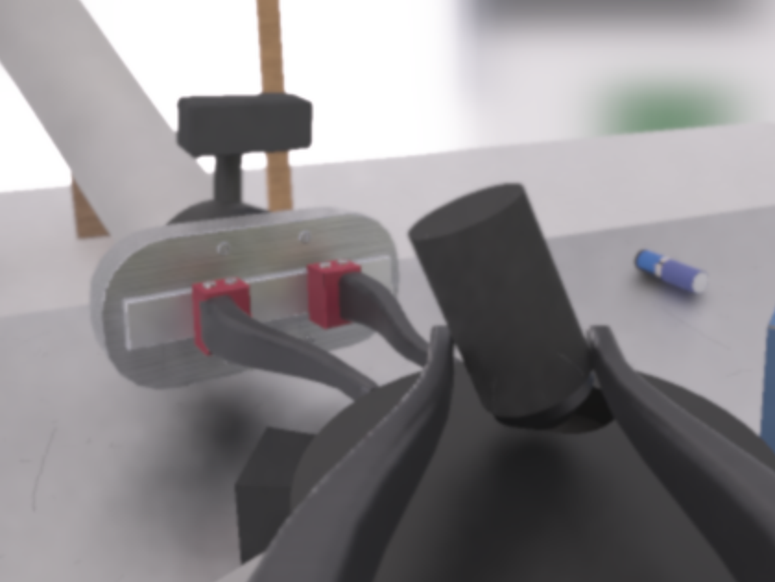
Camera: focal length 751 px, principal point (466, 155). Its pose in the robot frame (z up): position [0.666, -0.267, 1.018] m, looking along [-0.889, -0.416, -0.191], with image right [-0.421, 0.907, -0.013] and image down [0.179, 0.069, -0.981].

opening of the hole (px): (565, 405)
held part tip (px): (551, 414)
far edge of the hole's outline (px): (565, 380)
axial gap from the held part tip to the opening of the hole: 4 mm
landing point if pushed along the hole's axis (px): (551, 431)
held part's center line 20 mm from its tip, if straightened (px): (552, 324)
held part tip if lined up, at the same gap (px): (565, 388)

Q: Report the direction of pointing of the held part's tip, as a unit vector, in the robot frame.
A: [-0.16, 0.33, -0.93]

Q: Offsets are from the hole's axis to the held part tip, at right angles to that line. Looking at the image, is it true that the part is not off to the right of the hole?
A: Yes

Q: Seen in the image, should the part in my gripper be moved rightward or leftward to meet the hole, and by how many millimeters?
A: Rightward, 3 mm

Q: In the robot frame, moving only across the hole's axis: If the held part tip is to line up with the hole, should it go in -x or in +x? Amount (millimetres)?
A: 12 mm -x

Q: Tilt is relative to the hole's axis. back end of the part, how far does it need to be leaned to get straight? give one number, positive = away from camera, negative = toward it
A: +3°

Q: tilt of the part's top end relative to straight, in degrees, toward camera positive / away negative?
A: +3°

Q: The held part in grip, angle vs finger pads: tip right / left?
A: right

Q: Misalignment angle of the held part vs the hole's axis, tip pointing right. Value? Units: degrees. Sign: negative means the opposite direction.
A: 21

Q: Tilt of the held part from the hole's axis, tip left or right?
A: right

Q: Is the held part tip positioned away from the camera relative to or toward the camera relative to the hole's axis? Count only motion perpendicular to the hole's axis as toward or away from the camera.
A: toward

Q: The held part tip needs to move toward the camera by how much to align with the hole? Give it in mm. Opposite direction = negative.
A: -11

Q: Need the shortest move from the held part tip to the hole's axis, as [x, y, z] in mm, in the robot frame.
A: [-11.6, -0.6, 0.0]

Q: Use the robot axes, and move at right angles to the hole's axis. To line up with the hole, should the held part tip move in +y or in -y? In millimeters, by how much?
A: 1 mm -y

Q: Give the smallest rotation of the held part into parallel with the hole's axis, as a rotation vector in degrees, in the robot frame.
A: [-19, -9, 0]
